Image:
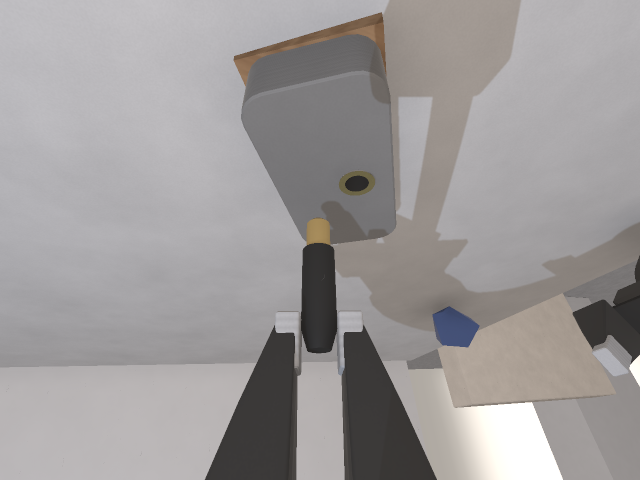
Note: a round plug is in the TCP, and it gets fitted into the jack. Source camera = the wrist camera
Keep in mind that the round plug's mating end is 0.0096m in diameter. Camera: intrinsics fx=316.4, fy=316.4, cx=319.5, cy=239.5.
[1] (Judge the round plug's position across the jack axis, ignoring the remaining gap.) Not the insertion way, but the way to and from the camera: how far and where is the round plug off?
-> 3.5 mm too far from the camera
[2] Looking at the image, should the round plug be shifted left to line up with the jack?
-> No
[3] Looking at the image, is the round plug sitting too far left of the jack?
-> Yes
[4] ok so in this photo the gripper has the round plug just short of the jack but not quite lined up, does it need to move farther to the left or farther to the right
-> farther to the right
